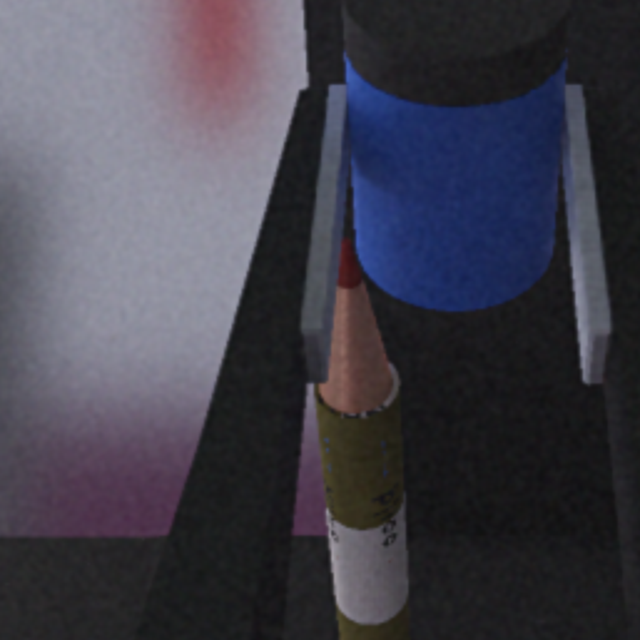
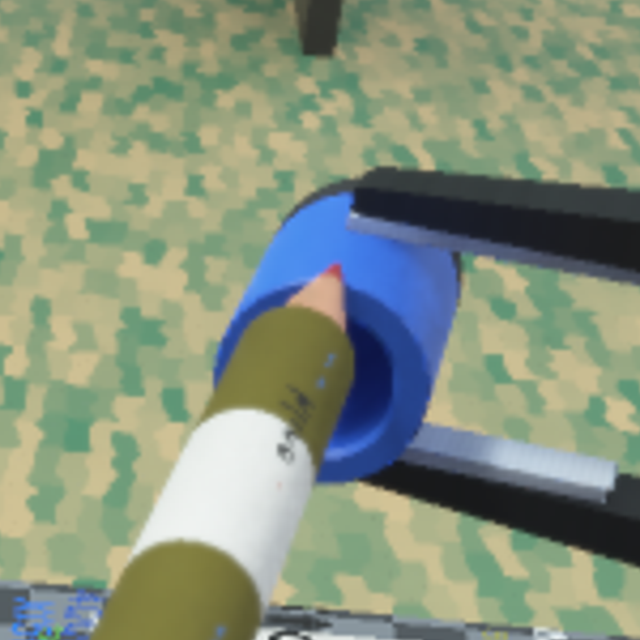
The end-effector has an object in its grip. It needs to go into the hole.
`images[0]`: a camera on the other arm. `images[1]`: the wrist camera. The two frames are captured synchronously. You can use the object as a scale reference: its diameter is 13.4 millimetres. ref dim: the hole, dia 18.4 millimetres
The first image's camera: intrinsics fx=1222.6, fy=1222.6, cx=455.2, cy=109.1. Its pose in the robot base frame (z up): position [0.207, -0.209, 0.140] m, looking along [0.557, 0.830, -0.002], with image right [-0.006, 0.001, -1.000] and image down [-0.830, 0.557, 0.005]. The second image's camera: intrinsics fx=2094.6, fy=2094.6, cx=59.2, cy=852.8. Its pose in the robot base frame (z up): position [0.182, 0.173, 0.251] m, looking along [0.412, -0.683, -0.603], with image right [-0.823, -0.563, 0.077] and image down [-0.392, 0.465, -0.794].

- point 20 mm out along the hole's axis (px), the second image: [294, 450]
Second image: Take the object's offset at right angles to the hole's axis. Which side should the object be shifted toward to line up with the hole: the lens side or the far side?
the far side
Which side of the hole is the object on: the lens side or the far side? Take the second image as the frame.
the lens side
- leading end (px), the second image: [336, 268]
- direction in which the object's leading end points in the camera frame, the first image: [0.00, -0.80, -0.60]
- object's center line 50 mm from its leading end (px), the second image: [263, 435]
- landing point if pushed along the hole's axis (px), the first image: [345, 240]
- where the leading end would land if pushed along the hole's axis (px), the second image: [336, 267]
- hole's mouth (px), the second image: [320, 385]
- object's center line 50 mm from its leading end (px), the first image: [362, 463]
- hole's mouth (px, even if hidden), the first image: [455, 241]
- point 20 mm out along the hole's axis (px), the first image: [454, 339]
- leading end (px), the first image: [345, 240]
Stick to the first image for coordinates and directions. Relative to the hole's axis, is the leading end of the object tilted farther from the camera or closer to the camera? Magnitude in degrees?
0°
